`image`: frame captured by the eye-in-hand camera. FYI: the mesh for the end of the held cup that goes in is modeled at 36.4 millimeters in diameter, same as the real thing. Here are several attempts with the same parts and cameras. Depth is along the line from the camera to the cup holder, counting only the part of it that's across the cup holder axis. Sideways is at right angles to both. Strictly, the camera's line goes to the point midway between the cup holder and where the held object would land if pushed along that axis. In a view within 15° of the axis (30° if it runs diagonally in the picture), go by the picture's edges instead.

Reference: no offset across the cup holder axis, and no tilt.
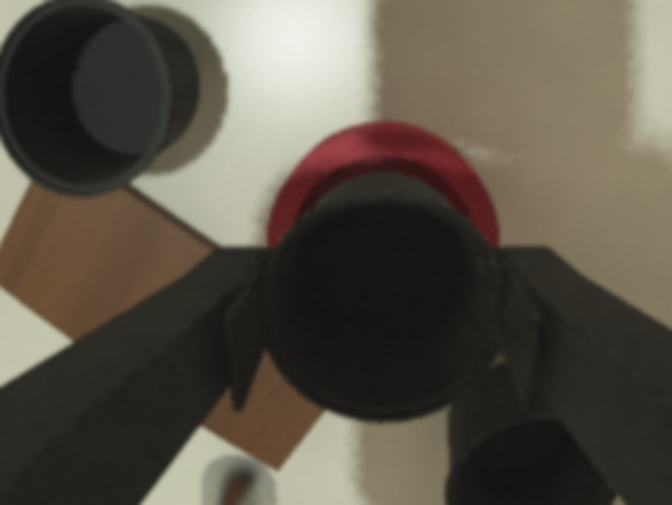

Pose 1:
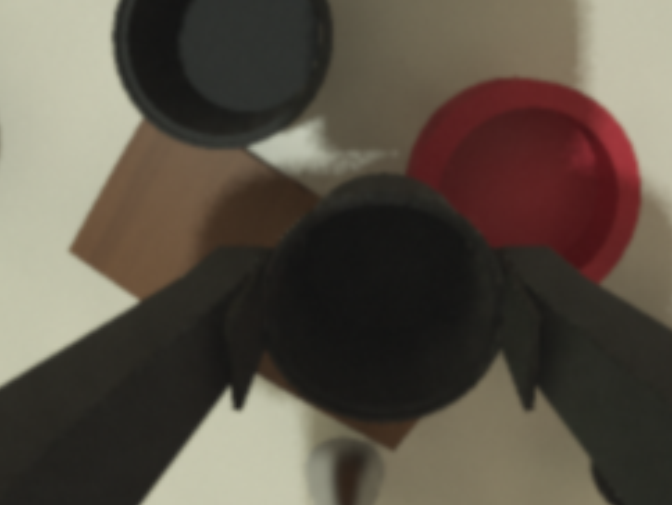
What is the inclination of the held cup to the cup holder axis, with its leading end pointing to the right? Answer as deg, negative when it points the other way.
2
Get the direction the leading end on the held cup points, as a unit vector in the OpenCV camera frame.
[0.00, -0.14, 0.99]

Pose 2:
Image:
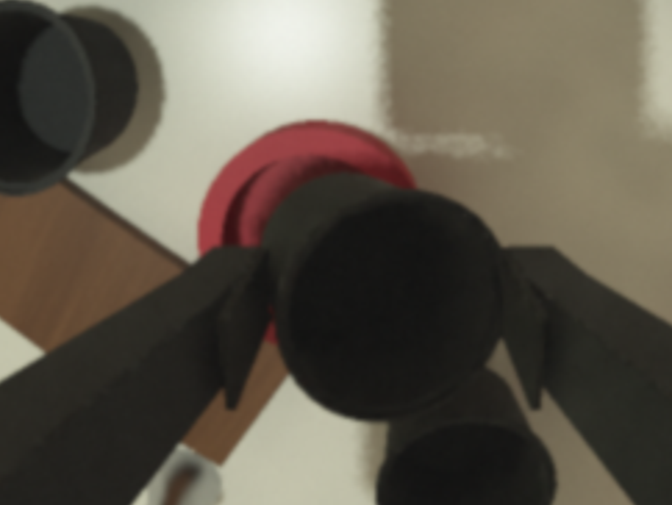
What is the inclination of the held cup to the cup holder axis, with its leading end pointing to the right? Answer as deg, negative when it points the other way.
-19
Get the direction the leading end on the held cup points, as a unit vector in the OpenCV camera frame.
[-0.33, -0.15, 0.93]

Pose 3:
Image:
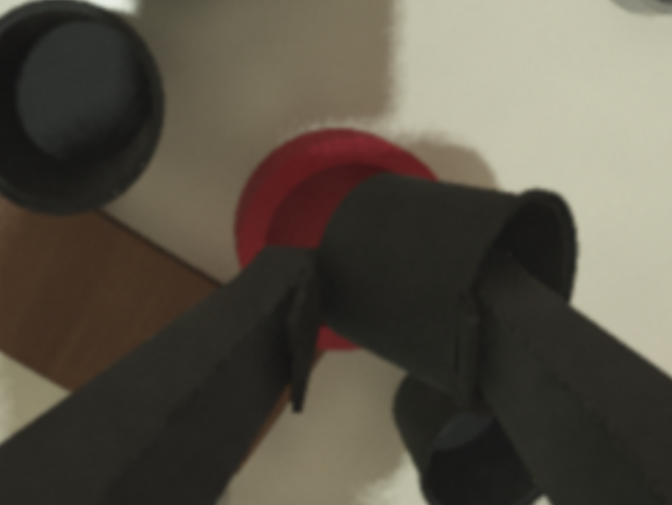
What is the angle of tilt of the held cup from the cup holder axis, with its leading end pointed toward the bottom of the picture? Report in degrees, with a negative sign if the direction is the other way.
-3
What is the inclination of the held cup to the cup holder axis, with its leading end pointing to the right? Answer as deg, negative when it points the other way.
-33
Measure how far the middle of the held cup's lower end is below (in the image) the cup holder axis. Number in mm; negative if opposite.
-4.4
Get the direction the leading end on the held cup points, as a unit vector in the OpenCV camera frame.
[-0.75, -0.16, 0.64]

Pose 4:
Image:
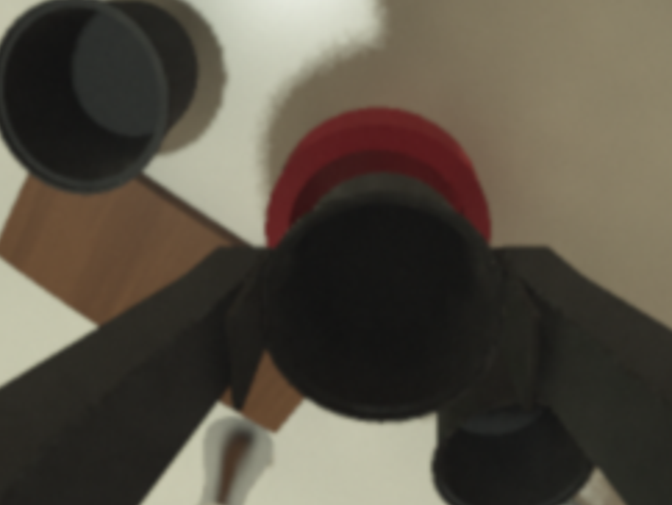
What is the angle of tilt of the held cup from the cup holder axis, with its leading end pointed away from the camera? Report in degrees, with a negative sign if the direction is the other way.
7
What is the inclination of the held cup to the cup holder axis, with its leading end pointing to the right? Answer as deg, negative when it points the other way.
0
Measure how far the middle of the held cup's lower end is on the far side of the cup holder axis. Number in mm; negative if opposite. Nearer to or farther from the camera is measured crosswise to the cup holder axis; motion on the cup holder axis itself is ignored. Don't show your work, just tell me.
-0.4
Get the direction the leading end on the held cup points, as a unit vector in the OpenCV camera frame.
[0.00, -0.14, 0.99]

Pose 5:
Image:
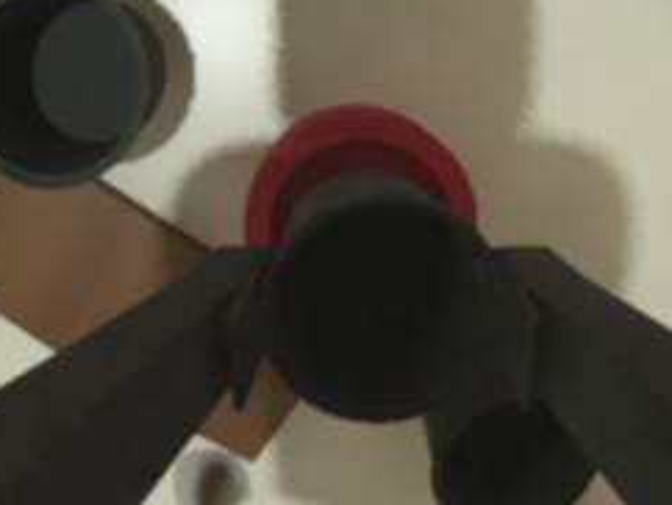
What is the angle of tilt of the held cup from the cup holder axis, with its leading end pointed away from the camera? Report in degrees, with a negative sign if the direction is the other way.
0
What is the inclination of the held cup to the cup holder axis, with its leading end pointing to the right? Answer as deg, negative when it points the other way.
0
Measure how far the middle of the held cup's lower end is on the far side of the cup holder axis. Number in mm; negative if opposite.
3.0
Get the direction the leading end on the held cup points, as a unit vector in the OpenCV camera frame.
[-0.12, -0.17, 0.98]

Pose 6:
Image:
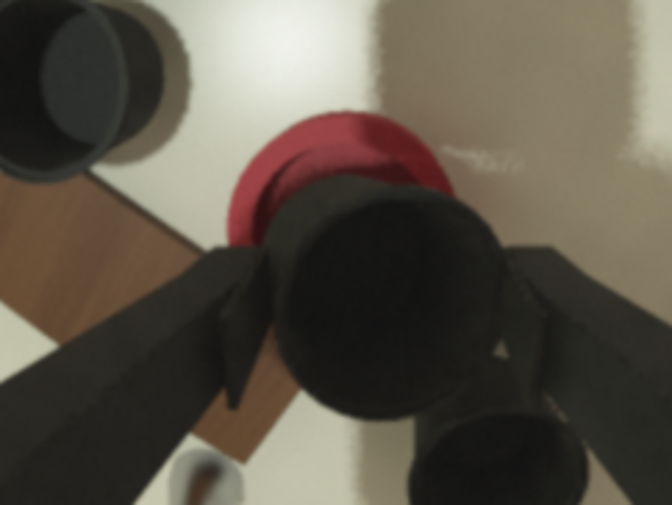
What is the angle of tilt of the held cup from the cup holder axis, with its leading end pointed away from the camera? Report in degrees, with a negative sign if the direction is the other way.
5
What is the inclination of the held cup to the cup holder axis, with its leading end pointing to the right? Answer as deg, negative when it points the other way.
-18
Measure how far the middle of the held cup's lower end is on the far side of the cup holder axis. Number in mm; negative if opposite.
3.3
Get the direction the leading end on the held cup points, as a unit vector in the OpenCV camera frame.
[-0.32, -0.11, 0.94]

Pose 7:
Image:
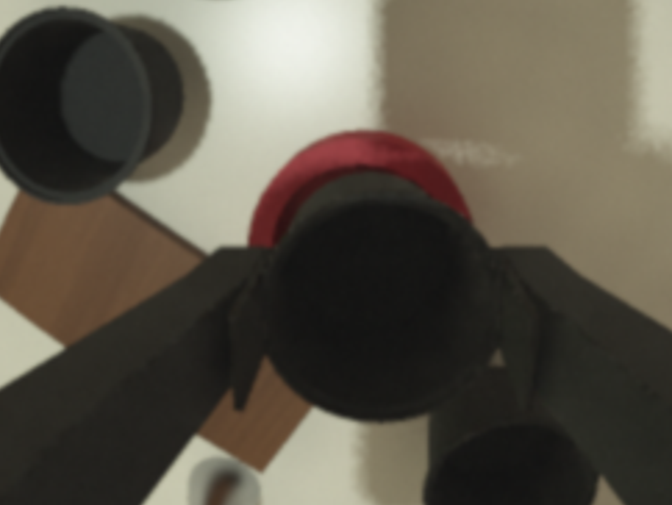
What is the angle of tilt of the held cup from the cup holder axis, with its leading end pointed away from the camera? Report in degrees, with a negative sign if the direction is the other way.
0
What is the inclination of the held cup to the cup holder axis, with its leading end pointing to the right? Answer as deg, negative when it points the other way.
-5
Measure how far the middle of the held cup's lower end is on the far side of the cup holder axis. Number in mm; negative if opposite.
-2.5
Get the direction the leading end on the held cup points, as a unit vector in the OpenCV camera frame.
[-0.09, -0.15, 0.99]
